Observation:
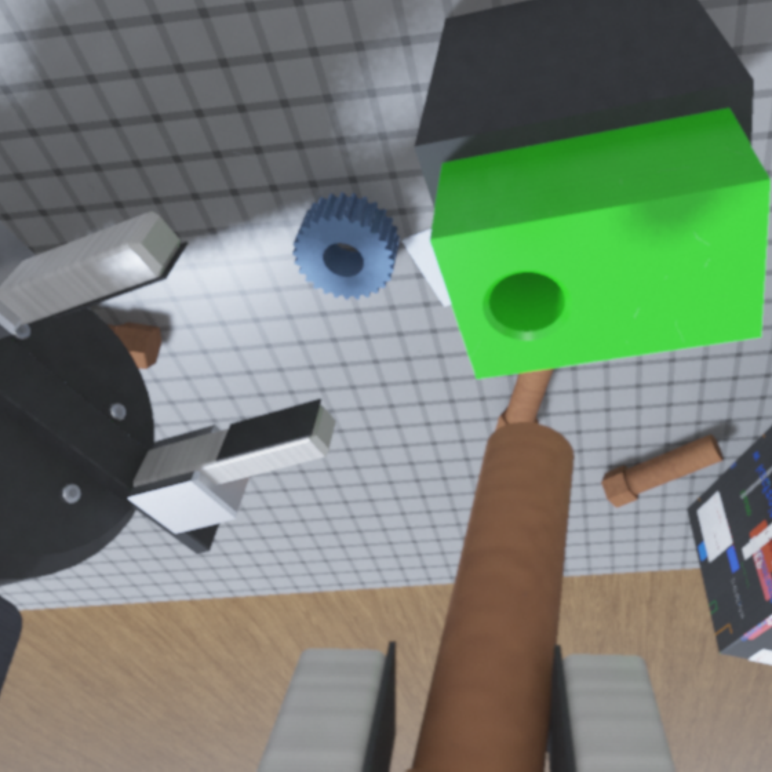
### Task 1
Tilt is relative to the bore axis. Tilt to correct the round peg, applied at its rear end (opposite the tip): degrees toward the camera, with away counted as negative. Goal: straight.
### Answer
-3°
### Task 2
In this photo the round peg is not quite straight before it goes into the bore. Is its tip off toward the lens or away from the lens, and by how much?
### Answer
Away from the lens, 3°
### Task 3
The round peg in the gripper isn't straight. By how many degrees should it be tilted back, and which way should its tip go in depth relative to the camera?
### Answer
3°, tip toward the camera
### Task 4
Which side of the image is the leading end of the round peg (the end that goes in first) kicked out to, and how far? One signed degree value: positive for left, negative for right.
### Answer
-8°
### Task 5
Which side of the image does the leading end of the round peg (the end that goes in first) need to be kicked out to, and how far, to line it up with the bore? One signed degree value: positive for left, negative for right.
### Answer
8°
